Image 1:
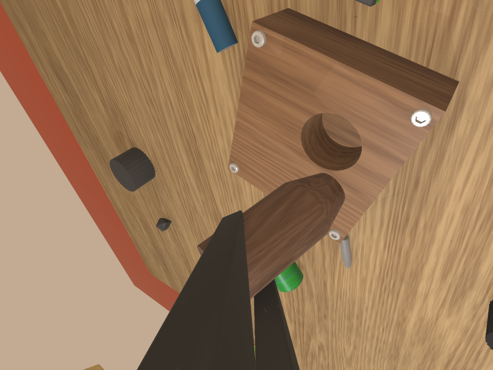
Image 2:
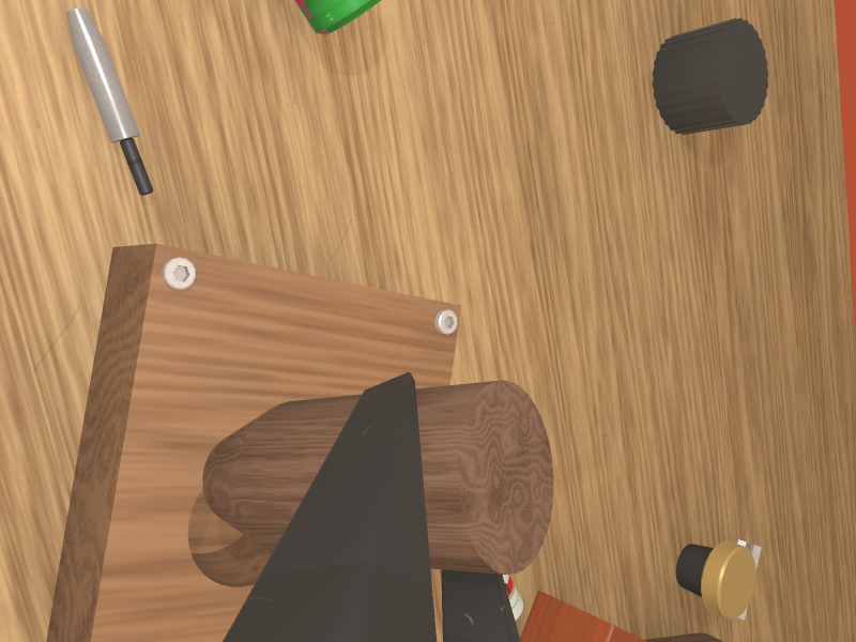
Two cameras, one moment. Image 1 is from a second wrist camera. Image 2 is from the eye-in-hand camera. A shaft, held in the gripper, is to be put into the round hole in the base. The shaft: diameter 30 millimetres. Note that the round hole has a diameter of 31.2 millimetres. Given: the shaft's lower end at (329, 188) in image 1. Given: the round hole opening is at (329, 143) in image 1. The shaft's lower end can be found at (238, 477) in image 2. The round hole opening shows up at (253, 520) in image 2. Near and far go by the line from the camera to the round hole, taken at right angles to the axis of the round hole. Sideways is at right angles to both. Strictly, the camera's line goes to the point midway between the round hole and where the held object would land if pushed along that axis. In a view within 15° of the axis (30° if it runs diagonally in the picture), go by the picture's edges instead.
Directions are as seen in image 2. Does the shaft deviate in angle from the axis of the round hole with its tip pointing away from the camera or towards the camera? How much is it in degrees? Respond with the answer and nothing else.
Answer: Towards, 7°
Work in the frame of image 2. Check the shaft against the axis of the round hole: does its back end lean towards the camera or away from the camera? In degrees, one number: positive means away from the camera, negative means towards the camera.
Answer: 7
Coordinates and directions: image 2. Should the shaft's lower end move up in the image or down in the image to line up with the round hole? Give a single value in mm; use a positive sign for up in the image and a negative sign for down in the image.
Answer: -6
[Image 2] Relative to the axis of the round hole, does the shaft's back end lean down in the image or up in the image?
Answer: Up
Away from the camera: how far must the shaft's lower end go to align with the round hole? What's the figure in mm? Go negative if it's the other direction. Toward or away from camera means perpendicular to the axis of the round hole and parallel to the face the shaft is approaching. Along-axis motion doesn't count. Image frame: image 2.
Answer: 17
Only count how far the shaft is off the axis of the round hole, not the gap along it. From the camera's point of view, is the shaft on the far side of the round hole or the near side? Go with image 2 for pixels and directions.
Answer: The near side
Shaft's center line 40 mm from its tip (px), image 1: (267, 237)
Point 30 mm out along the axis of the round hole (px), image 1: (300, 175)
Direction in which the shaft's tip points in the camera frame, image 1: [0.78, -0.53, 0.33]
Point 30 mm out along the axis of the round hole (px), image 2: (317, 560)
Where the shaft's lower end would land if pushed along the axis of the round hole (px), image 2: (213, 464)
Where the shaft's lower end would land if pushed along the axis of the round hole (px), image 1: (340, 174)
